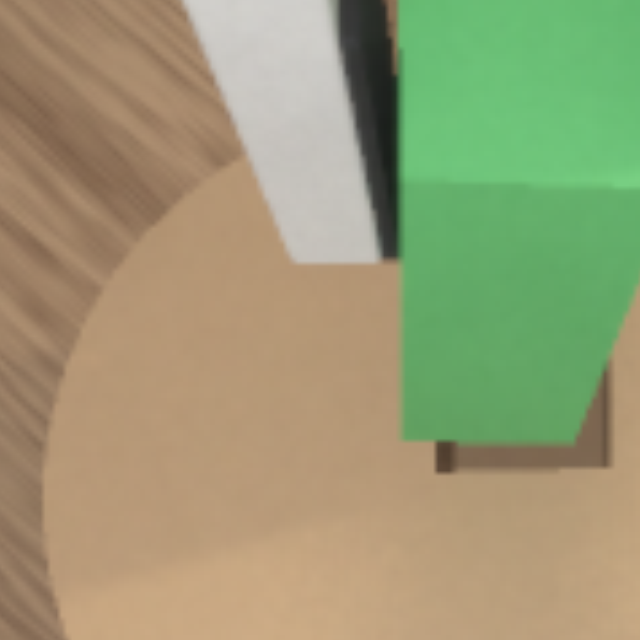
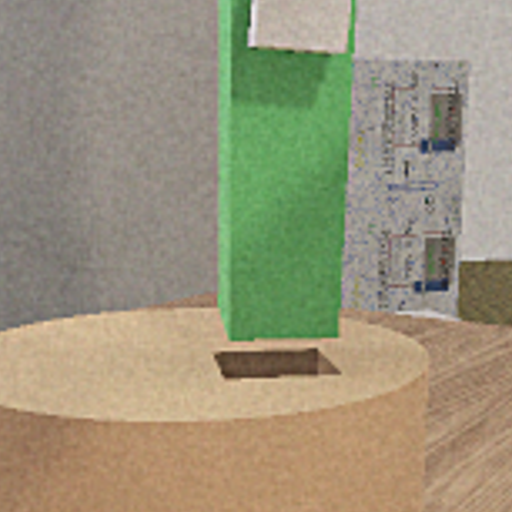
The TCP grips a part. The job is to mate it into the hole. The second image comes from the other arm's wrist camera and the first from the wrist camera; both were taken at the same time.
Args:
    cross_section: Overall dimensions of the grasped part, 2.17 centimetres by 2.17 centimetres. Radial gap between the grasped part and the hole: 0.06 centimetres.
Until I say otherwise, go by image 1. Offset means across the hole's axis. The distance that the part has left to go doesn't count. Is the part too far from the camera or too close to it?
Too far from the camera, by 1.6 mm.

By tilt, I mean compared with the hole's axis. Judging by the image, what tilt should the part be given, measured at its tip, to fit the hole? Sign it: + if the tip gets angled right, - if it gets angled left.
6°

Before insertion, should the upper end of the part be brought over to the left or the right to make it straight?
left

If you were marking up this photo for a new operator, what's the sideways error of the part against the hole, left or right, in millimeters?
Left, 3.9 mm

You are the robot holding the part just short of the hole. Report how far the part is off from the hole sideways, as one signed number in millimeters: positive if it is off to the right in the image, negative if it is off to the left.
-3.9 mm
